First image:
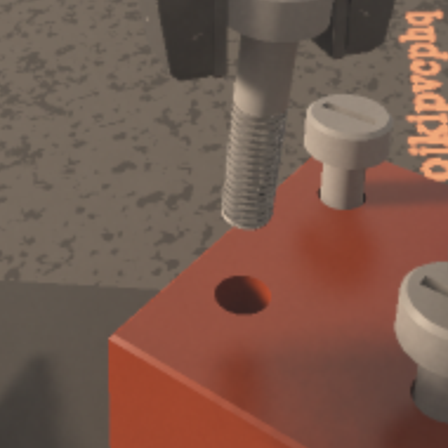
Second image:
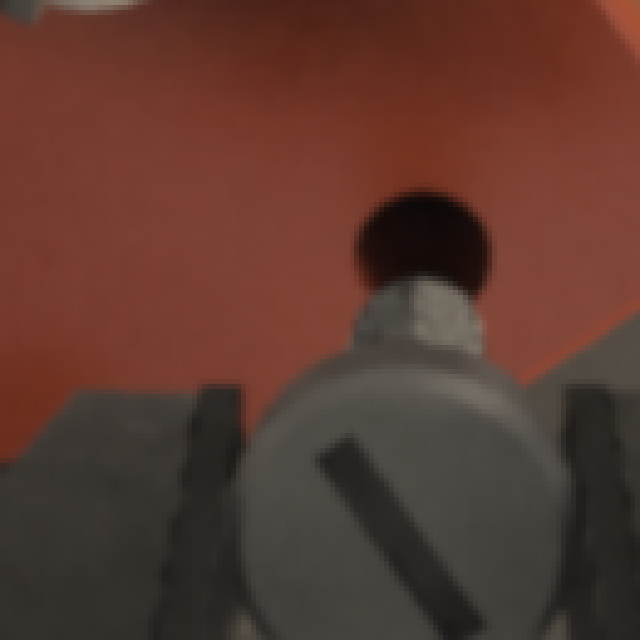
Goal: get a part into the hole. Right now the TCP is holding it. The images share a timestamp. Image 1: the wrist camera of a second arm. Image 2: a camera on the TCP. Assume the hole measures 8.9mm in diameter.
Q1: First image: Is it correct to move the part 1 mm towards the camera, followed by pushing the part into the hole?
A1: No. Tilt the part's tail end 3° left and 6° away from the camera, pivoting on its leading end. Then make that move, and slide it straight in.
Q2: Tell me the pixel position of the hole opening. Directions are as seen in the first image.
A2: (242, 294)
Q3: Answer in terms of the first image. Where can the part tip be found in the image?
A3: (246, 212)
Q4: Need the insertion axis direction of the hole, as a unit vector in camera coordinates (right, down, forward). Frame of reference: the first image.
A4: [-0.02, 0.92, 0.38]
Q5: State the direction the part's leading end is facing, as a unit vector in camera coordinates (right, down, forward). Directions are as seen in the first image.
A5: [-0.08, 0.87, 0.49]
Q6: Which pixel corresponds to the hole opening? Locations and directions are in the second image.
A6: (423, 256)
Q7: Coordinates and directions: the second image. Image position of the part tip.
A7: (417, 343)
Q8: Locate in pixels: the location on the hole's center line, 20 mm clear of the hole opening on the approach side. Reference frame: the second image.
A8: (422, 359)
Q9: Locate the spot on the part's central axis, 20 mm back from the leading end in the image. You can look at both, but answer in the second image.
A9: (411, 423)
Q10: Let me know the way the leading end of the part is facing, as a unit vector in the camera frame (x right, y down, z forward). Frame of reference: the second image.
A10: [0.02, 0.01, 1.00]
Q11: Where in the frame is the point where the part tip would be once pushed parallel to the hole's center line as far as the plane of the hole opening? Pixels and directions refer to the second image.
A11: (418, 269)
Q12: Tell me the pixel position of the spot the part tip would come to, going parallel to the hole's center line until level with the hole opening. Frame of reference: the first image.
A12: (242, 290)
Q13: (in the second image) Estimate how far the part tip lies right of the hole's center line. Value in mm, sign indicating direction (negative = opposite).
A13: 0
